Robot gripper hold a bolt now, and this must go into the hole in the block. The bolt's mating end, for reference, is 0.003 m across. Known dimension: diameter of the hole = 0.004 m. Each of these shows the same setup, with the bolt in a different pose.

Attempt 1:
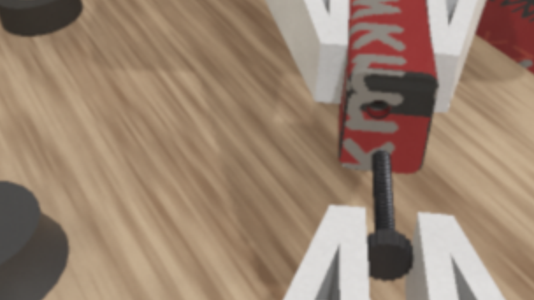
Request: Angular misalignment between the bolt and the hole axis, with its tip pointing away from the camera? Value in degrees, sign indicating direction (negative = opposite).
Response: 0

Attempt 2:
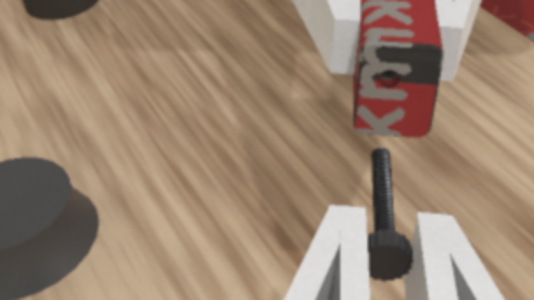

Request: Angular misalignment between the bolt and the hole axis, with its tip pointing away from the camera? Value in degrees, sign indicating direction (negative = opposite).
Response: 0

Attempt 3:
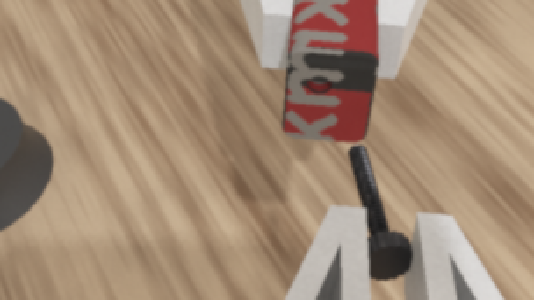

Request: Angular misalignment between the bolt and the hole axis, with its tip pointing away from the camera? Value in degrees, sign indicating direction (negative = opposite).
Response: 5
